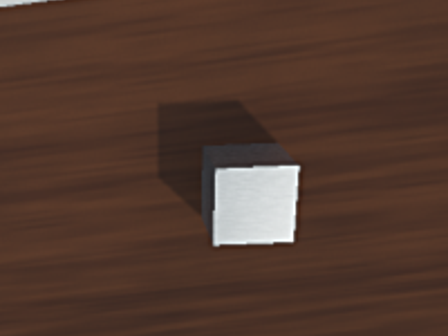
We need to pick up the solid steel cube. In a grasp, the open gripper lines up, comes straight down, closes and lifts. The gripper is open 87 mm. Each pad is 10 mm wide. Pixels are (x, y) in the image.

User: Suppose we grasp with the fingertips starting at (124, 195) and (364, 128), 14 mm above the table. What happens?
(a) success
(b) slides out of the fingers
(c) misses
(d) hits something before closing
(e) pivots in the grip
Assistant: a
